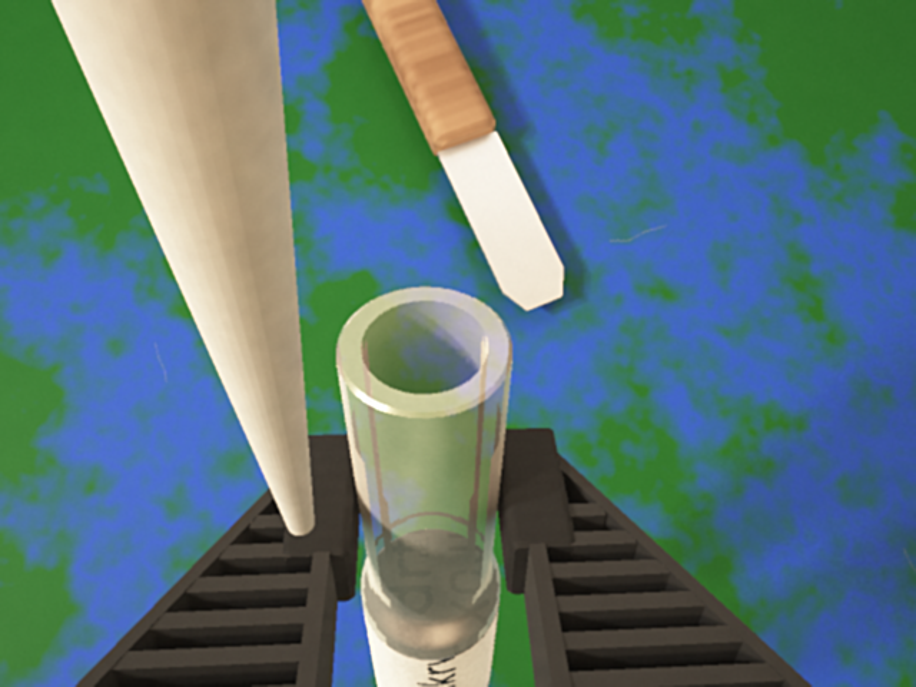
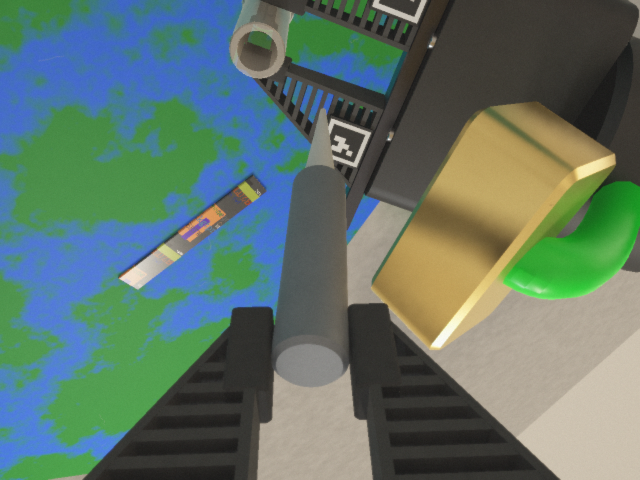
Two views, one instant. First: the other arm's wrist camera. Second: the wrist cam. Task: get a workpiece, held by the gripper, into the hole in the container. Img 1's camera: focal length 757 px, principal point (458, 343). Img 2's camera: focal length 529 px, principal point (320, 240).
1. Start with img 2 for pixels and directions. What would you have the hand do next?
Tilt the workpiece's back end 2 degrees to the right, pivoting on its leading end. Move the workpiece 22 mm to the left and 13 mm nearer to the camera. Then push it straight in.
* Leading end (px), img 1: (301, 523)
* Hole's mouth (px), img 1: (424, 344)
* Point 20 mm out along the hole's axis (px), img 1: (420, 168)
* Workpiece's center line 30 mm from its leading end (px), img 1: (195, 103)
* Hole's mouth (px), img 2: (257, 51)
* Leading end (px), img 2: (323, 110)
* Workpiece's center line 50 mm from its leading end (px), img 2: (318, 200)
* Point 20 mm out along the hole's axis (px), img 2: (251, 76)
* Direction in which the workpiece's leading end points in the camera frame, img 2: [0.03, -0.61, 0.79]
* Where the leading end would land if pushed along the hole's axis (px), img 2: (322, 99)
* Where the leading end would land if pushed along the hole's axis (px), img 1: (316, 581)

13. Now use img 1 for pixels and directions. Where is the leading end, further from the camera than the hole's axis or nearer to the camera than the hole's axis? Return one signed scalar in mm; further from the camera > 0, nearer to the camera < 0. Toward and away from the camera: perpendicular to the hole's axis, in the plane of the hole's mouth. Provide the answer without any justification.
-22
